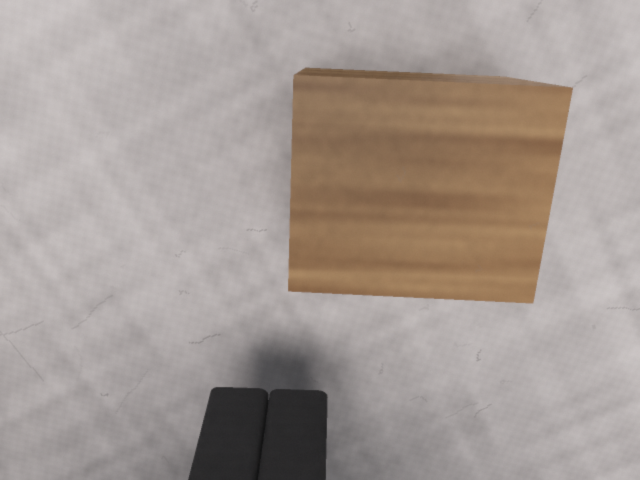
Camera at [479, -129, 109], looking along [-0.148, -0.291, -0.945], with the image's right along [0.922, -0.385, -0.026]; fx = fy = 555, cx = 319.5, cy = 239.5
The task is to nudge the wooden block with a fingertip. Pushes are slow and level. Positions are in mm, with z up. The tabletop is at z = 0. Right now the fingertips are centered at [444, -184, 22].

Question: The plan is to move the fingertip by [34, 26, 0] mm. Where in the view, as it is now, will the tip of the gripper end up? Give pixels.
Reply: [393, 229]

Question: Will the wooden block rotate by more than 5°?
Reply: No.

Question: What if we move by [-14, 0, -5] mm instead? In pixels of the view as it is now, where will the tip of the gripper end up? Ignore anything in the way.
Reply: [209, 422]

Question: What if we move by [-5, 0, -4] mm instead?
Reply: [249, 411]

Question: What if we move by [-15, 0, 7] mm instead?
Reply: [190, 468]
